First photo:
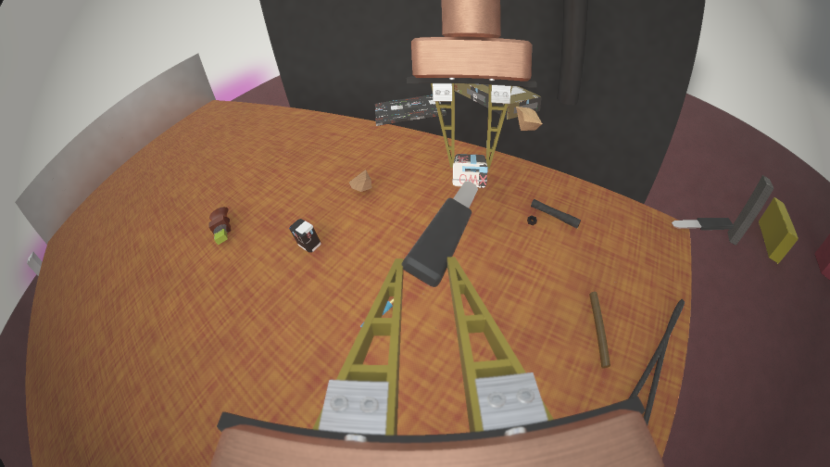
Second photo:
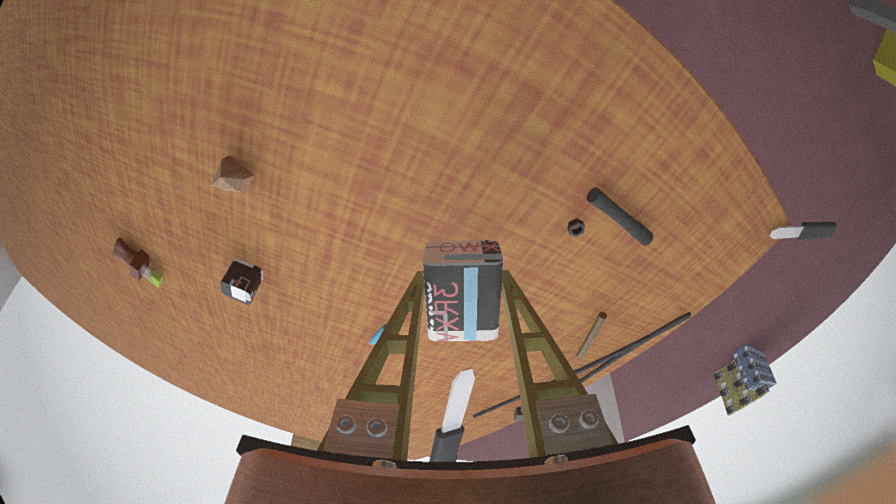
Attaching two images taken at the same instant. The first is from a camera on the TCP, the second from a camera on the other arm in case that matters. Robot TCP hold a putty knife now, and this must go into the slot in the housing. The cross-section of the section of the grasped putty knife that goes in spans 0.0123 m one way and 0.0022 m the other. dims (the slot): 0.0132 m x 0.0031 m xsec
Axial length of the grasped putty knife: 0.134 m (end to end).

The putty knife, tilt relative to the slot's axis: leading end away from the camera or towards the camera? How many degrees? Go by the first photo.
Away, 2°
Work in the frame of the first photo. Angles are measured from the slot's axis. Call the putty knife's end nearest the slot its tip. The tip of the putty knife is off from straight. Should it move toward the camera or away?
toward
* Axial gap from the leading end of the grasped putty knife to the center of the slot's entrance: 27.2 mm
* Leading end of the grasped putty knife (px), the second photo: [466, 369]
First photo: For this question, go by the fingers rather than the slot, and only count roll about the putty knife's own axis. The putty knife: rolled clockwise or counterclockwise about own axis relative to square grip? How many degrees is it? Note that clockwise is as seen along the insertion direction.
Clockwise, 27°
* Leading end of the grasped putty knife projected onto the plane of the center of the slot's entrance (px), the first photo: [472, 174]
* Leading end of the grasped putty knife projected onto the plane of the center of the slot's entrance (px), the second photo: [466, 328]
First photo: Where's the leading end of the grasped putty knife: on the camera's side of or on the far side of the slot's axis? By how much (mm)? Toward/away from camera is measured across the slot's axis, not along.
Far side, 3.6 mm
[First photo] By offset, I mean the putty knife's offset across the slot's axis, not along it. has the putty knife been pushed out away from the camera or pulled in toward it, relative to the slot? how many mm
pushed out away from the camera, 3.6 mm
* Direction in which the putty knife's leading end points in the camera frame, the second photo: [0.16, -0.91, -0.39]
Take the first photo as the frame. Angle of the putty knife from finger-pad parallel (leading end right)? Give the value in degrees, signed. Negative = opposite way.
20
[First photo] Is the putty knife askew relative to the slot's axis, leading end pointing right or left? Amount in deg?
Right, 10°
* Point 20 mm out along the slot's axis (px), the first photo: [472, 176]
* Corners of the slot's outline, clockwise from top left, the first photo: [465, 168], [479, 169], [479, 172], [465, 171]
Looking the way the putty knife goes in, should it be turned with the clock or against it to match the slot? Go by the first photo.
Against it
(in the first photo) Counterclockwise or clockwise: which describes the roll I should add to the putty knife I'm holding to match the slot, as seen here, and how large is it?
Counterclockwise, 27°.
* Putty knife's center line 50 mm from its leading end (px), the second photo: [451, 424]
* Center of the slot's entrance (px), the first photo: [472, 170]
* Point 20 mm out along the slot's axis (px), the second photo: [467, 364]
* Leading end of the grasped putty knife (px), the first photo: [472, 183]
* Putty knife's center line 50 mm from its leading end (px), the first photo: [460, 204]
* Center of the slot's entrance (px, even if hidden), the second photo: [467, 333]
